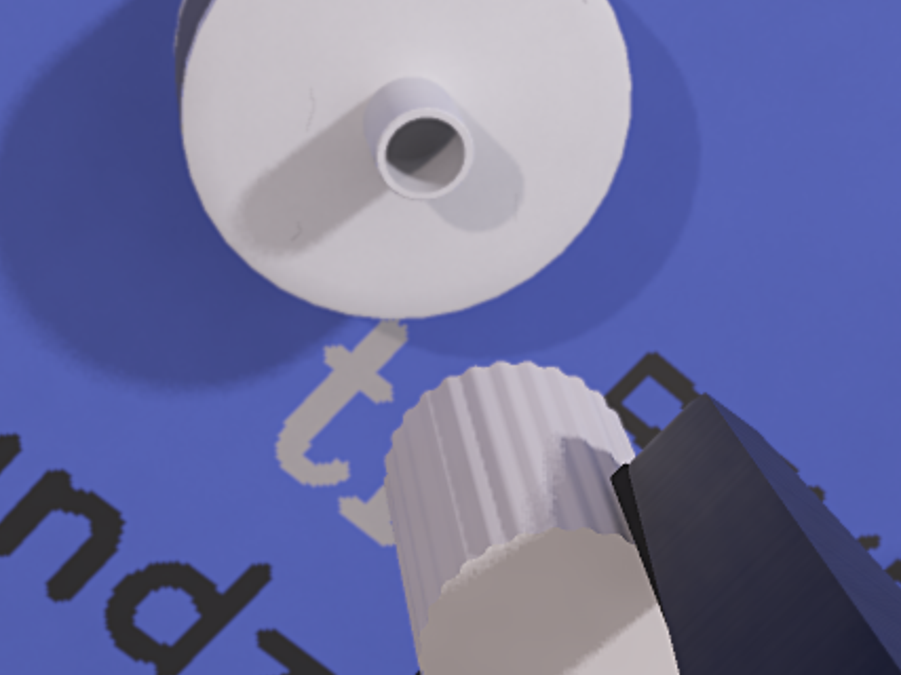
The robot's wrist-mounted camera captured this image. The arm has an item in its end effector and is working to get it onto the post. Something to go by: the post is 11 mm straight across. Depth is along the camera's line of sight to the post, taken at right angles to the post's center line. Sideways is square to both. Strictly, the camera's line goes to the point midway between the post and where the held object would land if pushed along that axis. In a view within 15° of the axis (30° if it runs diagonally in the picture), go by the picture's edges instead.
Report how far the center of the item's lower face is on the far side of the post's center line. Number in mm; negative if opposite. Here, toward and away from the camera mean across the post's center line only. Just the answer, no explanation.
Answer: -6.3
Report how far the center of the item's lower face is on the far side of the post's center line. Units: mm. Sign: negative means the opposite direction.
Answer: -6.3
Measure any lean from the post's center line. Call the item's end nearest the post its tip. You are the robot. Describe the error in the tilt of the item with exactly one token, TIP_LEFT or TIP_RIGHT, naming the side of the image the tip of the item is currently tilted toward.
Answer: TIP_RIGHT
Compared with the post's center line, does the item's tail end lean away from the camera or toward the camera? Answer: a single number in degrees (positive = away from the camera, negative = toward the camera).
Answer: 1
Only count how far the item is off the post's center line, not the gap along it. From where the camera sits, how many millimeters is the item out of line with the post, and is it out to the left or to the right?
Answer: 4.2 mm, to the left
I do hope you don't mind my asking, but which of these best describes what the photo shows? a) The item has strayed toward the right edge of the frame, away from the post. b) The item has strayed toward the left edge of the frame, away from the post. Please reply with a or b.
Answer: b
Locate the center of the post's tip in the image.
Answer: (425,155)
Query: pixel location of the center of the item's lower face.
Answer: (506,471)
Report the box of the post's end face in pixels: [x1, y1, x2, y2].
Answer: [376, 108, 473, 201]
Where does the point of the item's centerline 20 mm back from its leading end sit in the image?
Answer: (550,619)
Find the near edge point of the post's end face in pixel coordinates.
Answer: (407,112)
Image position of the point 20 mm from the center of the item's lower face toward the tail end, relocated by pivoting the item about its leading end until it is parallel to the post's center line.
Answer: (560,608)
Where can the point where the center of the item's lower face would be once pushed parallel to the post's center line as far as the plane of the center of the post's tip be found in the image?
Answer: (369,120)
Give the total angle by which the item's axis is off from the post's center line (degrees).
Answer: 3°
